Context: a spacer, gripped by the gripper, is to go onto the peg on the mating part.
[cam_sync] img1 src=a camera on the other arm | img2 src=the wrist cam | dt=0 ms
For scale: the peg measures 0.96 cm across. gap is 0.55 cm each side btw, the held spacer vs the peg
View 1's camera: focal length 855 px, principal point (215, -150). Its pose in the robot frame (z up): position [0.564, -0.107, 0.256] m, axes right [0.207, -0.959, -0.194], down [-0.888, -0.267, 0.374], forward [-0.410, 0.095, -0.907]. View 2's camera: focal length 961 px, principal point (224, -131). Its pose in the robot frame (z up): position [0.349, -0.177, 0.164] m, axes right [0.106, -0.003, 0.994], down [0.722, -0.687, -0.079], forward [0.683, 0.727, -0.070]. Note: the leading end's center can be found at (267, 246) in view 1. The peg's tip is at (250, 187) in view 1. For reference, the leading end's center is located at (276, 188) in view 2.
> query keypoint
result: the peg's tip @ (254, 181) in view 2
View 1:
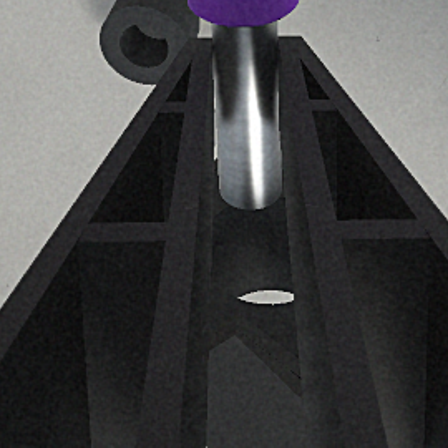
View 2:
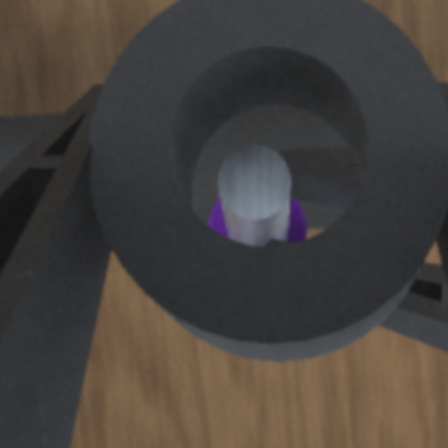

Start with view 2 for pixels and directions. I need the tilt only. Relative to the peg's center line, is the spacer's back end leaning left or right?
left
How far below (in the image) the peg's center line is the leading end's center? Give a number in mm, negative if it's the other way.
3
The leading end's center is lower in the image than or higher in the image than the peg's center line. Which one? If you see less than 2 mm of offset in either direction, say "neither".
lower
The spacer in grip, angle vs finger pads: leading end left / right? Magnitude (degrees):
right, 3°
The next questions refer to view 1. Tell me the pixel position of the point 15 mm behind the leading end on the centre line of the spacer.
(270, 318)
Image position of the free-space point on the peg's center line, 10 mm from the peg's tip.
(252, 239)
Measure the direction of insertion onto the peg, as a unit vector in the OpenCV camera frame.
[-0.05, -0.95, -0.32]
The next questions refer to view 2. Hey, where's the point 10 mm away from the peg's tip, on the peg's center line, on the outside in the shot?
(253, 162)
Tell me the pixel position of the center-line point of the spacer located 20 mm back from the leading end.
(268, 142)
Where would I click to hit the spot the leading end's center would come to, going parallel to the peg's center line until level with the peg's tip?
(275, 203)
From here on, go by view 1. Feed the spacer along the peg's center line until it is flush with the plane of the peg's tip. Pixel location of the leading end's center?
(266, 201)
